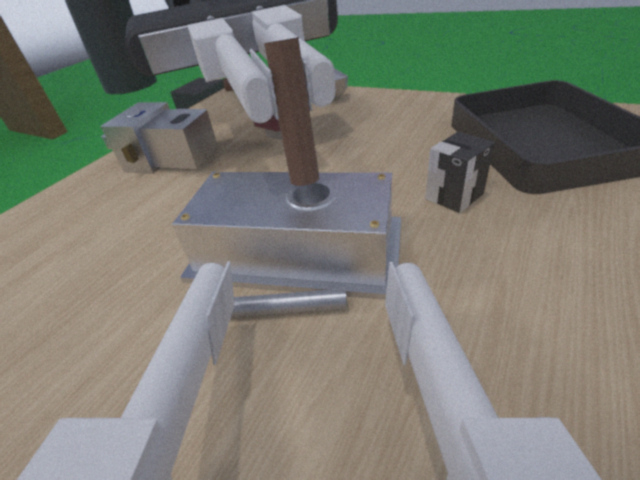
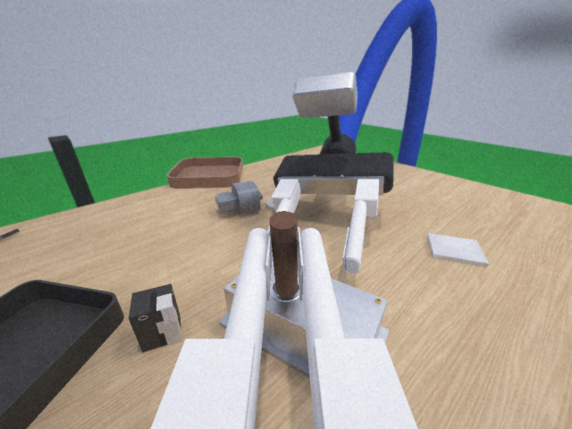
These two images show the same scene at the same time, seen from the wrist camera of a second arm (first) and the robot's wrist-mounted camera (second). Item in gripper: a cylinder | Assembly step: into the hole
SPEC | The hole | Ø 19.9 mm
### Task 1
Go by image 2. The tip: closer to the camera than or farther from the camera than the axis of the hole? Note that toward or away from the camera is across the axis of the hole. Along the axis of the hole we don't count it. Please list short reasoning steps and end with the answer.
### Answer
Image 2: tip at [286, 288], hole at [285, 287]
Image 1: tip at [305, 180], hole at [311, 193]
Let g be the gap along the axis, d the offset away from image 2's camera, and s the offset to the right in image 2
s ≈ 0.7 mm
In image 2 it looks -0.9 mm out along the axis: 0.72 g + 0.69 d = -0.9
In image 1 it looks 7.3 mm out along the axis: 0.84 g - 0.52 d - 0.14 s = 7.3
Solving: g = 4.9 mm, d = -6.4 mm
Final answer: Closer

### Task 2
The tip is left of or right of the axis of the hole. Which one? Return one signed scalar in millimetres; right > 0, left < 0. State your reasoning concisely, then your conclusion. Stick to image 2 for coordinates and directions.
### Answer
Tip at [286, 288], hole at [285, 287]
Gap along the axis ≈ 4.8 mm
Pushed straight in, it lands at [286, 293]
Its miss has a component of 0.9 px right
Scale that way ≈ 1.35 px/mm
Offset = 0.9 / 1.35 = 0.7 mm
Final answer: 0.7

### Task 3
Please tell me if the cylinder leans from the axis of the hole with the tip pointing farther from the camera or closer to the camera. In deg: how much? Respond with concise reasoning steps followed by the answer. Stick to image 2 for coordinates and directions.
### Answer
If it were straight, the cylinder would be seen about 46° from end-on
It's seen about 35° from end-on
Its top leans 46 - 35 = 11° closer to the camera, so its tip points farther from the camera
Final answer: 11° farther

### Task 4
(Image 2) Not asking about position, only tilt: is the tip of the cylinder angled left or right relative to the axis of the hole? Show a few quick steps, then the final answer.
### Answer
Tip at [286, 288]
50 mm back along its center line: [284, 239]
If it were straight, that would be at [286, 229]
The difference has a component of 2.4 px left
At about 1.62 px/mm, that's 2.4 / 1.62 = 1.5 mm
Its top leans asin(1.5 / 50) = 2° that way, so its tip points right
Final answer: Right
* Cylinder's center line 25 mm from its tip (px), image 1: [297, 132]
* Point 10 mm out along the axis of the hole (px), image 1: [308, 176]
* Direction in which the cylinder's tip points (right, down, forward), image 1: [0.15, 0.86, 0.49]
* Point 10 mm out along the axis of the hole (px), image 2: [285, 277]
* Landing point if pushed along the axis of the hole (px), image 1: [306, 187]

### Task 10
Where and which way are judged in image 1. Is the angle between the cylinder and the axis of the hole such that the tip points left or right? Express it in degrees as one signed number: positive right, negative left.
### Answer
1

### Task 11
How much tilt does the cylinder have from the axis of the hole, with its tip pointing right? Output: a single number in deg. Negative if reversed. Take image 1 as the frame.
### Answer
1

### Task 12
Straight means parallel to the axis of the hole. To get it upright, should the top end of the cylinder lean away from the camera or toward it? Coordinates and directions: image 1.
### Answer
toward

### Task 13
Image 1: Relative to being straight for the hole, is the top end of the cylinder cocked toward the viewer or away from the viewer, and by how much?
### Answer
Away from the viewer, 11°
